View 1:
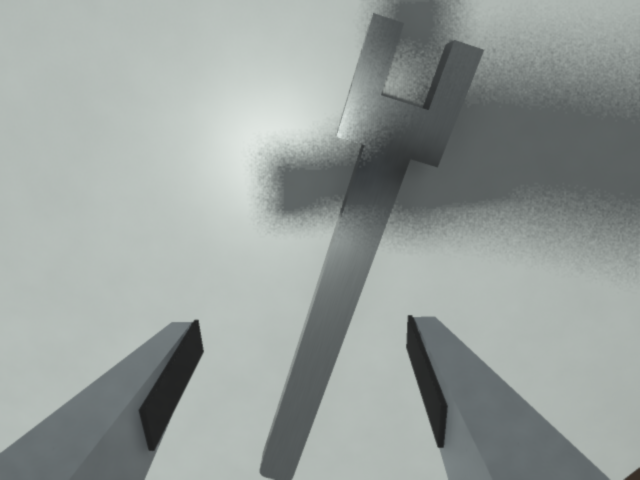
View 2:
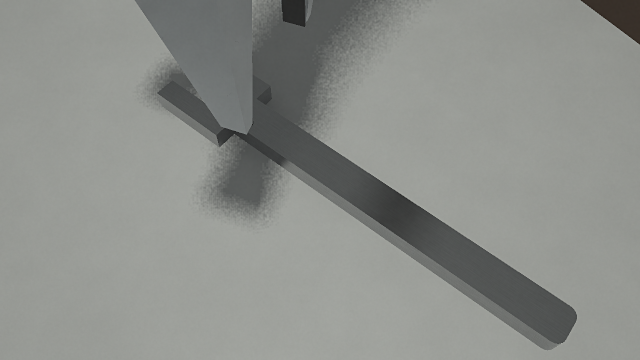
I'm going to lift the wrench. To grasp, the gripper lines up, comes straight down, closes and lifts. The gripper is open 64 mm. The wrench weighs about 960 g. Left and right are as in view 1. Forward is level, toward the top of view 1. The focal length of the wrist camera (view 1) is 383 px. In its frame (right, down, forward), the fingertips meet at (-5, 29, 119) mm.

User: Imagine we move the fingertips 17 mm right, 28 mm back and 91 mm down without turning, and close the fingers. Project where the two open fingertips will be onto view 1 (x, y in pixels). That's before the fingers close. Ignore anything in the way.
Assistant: (287, 285) and (402, 282)

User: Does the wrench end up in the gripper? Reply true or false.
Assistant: false
